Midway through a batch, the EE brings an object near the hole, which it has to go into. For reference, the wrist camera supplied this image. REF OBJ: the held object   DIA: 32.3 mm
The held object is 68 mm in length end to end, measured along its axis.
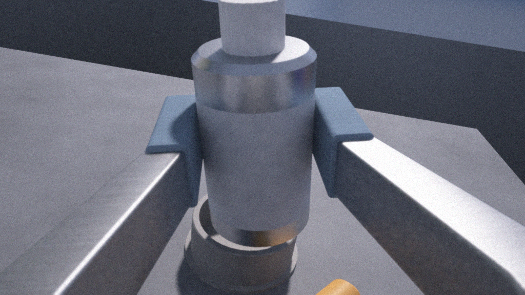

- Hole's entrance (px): [246, 216]
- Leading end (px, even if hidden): [260, 216]
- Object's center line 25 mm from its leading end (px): [257, 151]
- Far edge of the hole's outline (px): [250, 189]
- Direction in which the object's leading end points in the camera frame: [0.03, 0.86, 0.50]
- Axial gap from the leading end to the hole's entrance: 9 mm
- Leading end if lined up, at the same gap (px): [248, 197]
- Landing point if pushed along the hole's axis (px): [256, 235]
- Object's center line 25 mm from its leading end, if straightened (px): [270, 151]
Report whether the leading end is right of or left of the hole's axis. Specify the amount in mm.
5 mm right
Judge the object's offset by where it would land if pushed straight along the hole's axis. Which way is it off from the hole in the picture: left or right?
Right
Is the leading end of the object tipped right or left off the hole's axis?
Right
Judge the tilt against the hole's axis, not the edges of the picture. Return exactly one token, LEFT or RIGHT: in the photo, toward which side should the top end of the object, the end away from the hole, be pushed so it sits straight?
RIGHT
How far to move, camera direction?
9 mm away from the camera.
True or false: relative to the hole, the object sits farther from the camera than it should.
False
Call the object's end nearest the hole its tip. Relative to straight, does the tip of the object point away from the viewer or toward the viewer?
away
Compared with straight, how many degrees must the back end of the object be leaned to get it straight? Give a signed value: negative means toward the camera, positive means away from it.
+1.6°
